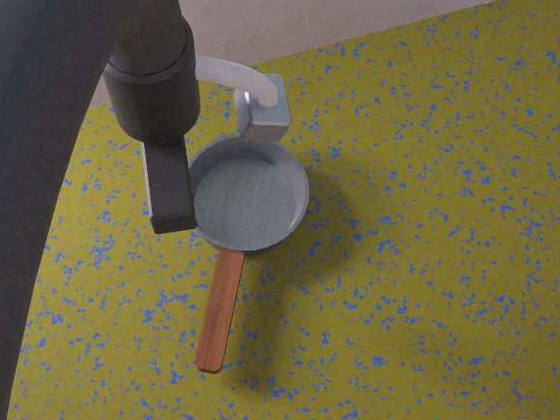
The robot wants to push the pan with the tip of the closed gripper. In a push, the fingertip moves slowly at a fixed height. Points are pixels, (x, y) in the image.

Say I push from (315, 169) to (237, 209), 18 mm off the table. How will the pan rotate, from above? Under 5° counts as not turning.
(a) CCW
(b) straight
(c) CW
b
